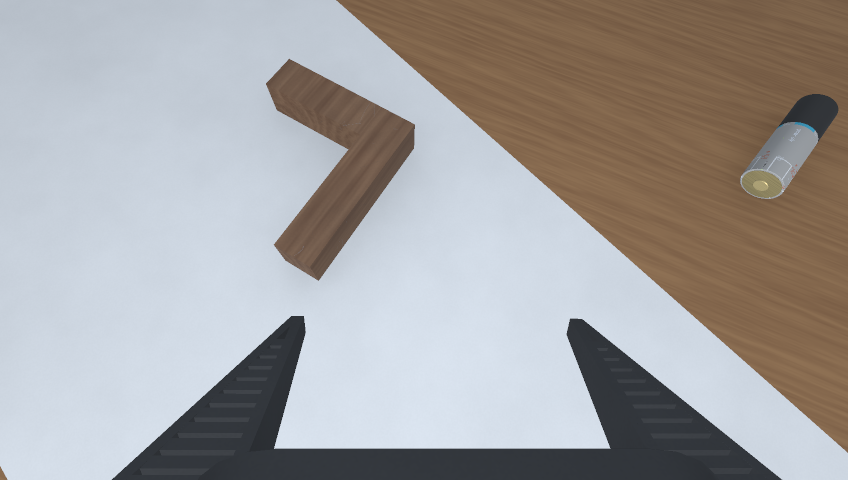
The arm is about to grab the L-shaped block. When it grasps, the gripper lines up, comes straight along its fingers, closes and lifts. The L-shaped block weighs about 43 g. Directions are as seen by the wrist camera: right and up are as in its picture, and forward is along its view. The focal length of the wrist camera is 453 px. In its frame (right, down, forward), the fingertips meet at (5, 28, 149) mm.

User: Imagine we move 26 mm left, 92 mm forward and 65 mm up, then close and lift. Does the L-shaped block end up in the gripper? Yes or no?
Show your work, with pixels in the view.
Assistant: Open fingertips: (301, 168) and (464, 171)
Their height above the table: 10 mm
Way in: clear.
The fingers overlap it by 23 mm from their tips.
Width at the pads: 29 mm
Once gripped, the pads press on it head-on.
Weight: about 43 g
Center of mass: (341, 157)
The pads can hold that.
Answer: Yes

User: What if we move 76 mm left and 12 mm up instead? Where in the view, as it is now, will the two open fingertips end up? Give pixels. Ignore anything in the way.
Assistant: (73, 288) and (341, 291)

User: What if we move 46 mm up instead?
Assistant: (304, 184) and (568, 189)
